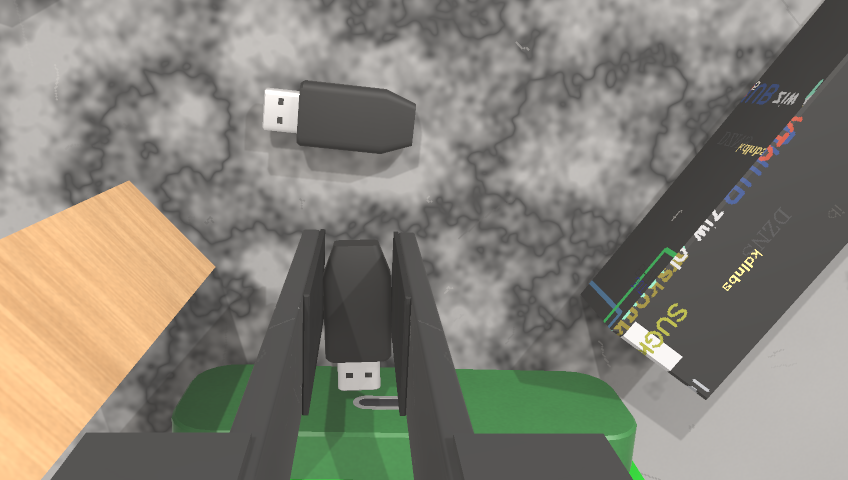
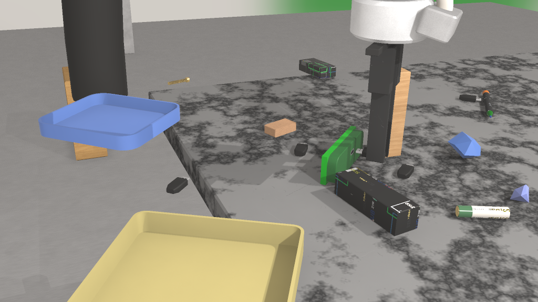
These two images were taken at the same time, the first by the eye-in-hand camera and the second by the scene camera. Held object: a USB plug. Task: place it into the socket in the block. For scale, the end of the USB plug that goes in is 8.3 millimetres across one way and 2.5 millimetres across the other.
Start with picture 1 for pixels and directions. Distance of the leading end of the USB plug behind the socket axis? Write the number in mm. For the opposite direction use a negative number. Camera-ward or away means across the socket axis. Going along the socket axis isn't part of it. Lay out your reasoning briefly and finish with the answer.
Picture 1: tip at (359, 388), socket at (381, 402)
Picture 2: tip at (356, 150), socket at (352, 151)
Let g be the gap along the axis, d the offset away from picture 1's camera, and s the offset to the right in picture 1
s ≈ -4.5 mm
In picture 1 it looks 2.7 mm out along the axis: 0.89 g + 0.46 d + 0.01 s = 2.7
In picture 2 it looks -2.2 mm across the axis (down is positive): 0.91 d + 0.41 s = -2.2
Solving: g = 3.3 mm, d = -0.4 mm
So: -0.4
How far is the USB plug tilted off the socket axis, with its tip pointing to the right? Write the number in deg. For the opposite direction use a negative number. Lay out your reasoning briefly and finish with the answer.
Tip at (359, 388)
20 mm back along its center line: (357, 291)
If it were straight, that would be at (362, 291)
The difference has a component of 4.9 px to the left
At about 5.26 px/mm, that's 4.9 / 5.26 = 0.9 mm
Its rear end leans asin(0.9 / 20) = 3° that way, so its tip points to the right
So: +3
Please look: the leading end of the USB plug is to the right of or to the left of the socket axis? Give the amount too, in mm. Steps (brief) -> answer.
Tip at (359, 388), socket at (381, 402)
Gap along the axis ≈ 3.3 mm
Pushed straight in, it lands at (358, 403)
Its miss has a component of 22.7 px to the left
Scale that way ≈ 5.03 px/mm
Offset = 22.7 / 5.03 = 4.5 mm
So: Left, 4.5 mm
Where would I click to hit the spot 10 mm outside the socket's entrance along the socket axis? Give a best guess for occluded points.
(383, 356)
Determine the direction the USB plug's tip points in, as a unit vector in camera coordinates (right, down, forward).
[0.00, 0.97, 0.25]
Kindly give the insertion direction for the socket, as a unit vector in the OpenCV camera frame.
[-0.05, 0.97, 0.24]
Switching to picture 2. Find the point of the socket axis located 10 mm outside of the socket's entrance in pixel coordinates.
(361, 153)
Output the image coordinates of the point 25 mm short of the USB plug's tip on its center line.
(380, 154)
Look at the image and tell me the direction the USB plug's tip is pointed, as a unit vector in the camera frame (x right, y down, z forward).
[-0.92, -0.17, 0.36]
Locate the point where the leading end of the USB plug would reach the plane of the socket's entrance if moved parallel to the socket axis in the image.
(353, 150)
